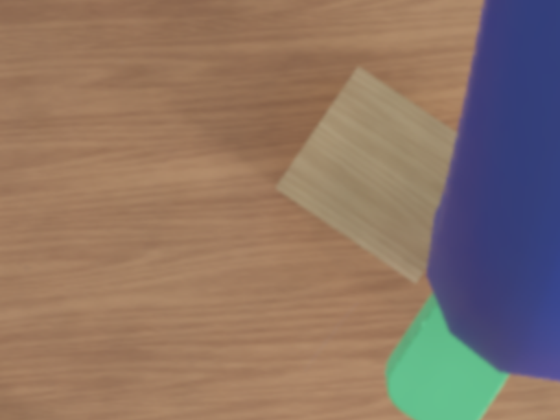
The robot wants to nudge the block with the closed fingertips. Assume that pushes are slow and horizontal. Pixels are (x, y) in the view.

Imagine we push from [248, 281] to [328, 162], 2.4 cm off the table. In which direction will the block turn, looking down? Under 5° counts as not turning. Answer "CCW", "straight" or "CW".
CW

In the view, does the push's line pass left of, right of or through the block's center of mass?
Left of it

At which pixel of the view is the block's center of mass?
[386, 176]

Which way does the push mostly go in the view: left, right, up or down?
up
